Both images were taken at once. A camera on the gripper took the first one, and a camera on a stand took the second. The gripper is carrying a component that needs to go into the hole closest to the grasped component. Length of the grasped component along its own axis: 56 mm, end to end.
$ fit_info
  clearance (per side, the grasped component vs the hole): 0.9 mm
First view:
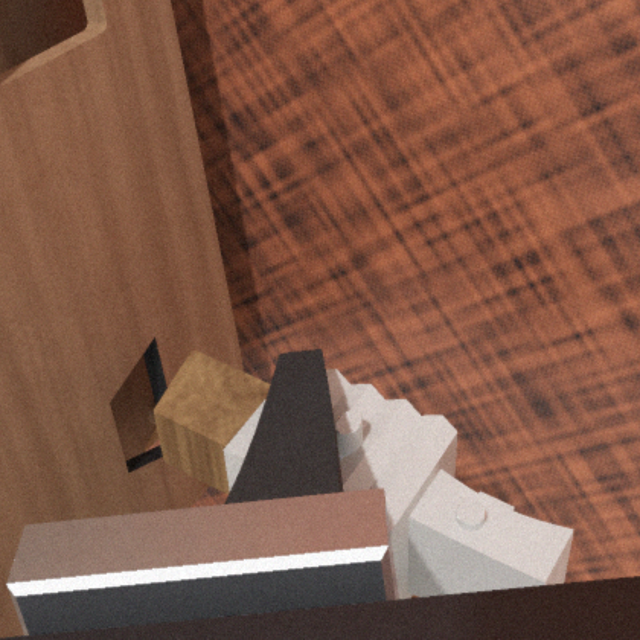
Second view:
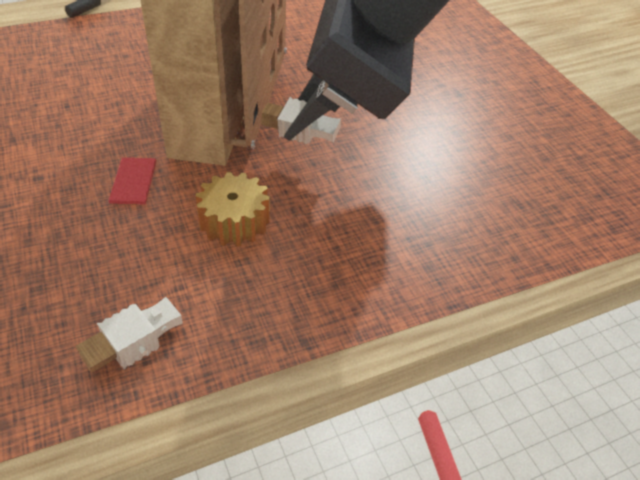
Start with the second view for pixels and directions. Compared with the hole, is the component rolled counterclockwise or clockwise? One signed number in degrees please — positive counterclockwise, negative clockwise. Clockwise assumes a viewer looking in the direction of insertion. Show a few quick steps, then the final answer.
Across its tip, its midline runs from (260, 119) to (269, 104)
Matched to the hole, that would run from (260, 118) to (269, 106)
So it's rolled about 9° counterclockwise
=> 9
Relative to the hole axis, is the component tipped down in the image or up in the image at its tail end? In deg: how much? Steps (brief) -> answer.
Tip at (265, 112)
50 mm back along its center line: (329, 128)
If it were straight, that would be at (332, 120)
The difference has a component of 8.3 px down in the image
At about 1.41 px/mm, that's 8.3 / 1.41 = 5.9 mm
Its tail end leans asin(5.9 / 50) = 7° that way, so its tip points up in the image
=> Down, 7°
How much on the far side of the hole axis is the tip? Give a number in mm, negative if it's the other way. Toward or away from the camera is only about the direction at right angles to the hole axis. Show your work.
The second view: tip at (265, 112), hole at (255, 112)
The first view: tip at (178, 413), hole at (144, 415)
Let g be the gap along the axis, d the offset away from the second view's camera, and s the offset downward in the second view
s ≈ -1.3 mm
In the second view it looks 6.8 mm out along the axis: 0.98 g + 0.19 d = 6.8
In the first view it looks -1.6 mm across the axis (down is positive): -0.99 d - 0.16 s = -1.6
Solving: g = 6.6 mm, d = 1.8 mm
=> 1.8
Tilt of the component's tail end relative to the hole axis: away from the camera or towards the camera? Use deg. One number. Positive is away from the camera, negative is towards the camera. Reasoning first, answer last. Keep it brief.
If it were straight, the component would be seen about 80° from end-on
It's seen about 70° from end-on
Its tail end leans 80 - 70 = 10° towards the camera, so its tip points away from the camera
=> -10
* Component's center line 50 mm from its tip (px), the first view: (508, 573)
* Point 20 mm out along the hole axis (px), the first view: (259, 449)
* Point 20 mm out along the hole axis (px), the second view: (282, 116)
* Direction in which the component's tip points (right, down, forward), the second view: [-0.94, -0.28, 0.20]
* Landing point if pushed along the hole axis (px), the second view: (256, 111)
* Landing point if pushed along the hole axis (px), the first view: (141, 402)
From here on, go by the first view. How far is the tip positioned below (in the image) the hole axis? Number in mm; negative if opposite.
-1.6
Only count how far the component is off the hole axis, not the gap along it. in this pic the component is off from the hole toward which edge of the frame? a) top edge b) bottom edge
a
